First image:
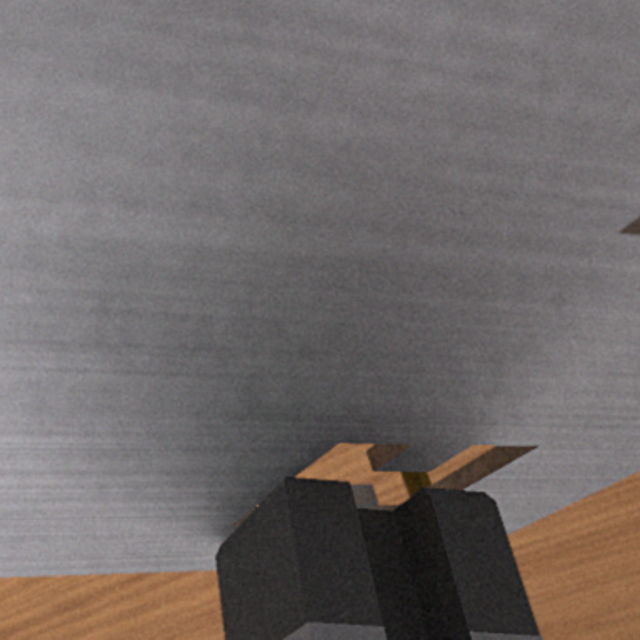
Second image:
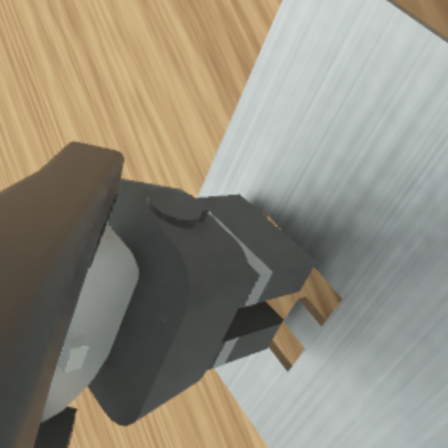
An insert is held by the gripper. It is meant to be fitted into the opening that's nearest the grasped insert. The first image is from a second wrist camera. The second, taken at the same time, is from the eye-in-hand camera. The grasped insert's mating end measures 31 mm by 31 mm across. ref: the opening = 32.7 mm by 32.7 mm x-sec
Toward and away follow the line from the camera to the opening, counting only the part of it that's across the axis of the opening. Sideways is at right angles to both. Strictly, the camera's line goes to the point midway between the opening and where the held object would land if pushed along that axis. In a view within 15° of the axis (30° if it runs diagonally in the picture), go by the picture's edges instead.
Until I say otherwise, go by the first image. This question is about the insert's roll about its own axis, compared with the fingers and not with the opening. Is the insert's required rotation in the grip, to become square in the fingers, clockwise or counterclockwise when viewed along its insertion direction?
Counterclockwise

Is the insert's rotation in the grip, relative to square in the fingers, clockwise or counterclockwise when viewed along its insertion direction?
Clockwise

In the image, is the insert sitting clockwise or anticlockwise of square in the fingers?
clockwise

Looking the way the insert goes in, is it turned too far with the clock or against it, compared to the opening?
Against it

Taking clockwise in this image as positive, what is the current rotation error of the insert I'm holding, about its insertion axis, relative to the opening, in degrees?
-7°

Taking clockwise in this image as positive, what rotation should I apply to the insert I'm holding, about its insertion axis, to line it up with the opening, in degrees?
+7°

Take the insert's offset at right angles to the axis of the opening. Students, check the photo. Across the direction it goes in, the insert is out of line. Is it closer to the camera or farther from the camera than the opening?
Farther

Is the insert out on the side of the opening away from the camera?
Yes

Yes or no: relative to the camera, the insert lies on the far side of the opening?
Yes

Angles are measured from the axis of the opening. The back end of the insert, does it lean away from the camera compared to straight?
No

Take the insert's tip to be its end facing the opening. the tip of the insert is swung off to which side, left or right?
right

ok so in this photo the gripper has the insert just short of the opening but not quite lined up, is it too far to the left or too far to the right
too far to the left

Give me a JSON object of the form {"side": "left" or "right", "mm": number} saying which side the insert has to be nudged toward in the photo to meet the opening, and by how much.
{"side": "right", "mm": 6.1}
